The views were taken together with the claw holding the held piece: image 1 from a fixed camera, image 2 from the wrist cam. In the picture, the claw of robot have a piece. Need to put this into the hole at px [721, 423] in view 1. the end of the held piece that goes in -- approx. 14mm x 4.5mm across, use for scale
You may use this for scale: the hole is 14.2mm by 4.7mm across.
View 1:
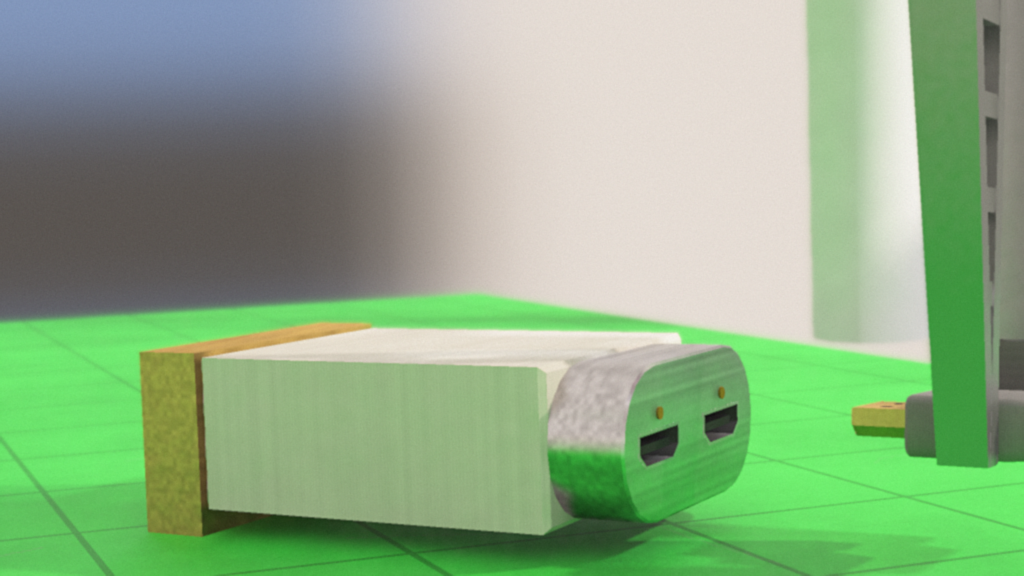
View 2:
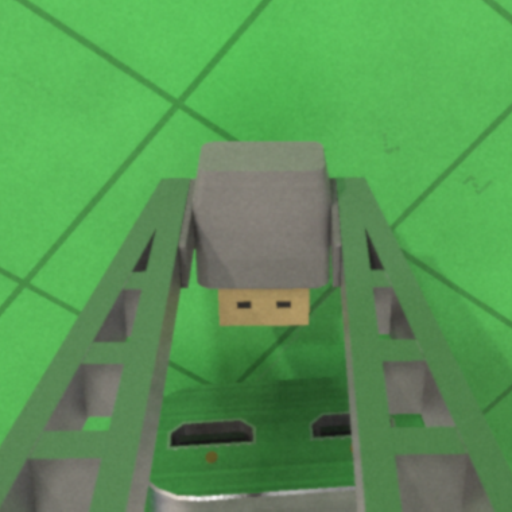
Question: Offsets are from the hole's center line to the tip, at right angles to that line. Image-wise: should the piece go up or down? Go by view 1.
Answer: Down

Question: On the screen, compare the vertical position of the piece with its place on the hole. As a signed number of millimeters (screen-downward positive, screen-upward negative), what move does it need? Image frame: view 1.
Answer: +2 mm

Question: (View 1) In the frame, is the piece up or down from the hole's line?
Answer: It's up from the line in the frame.

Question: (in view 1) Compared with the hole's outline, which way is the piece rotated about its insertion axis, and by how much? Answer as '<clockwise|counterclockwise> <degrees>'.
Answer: clockwise 4

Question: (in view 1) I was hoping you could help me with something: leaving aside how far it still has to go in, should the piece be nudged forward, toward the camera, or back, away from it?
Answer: back

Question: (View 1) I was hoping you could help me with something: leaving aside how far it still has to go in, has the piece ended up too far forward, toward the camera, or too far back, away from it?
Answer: forward

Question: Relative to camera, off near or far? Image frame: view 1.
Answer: Near
